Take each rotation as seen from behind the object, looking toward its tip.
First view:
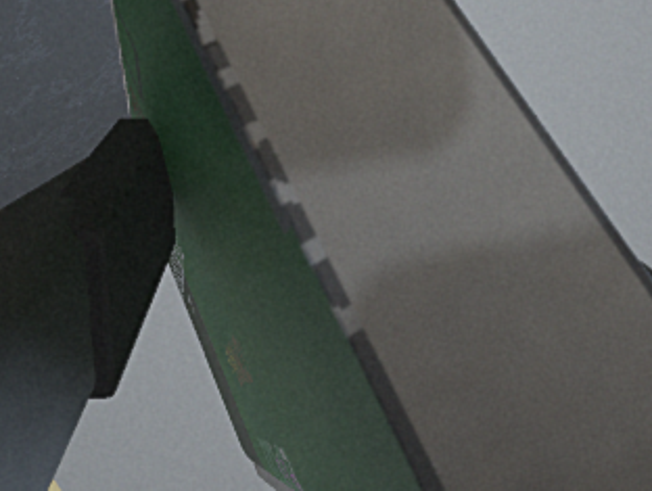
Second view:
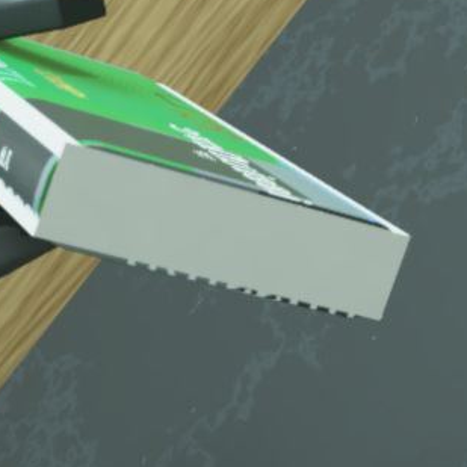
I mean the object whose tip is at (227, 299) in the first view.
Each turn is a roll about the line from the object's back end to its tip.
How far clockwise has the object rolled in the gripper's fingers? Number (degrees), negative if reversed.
-29.5
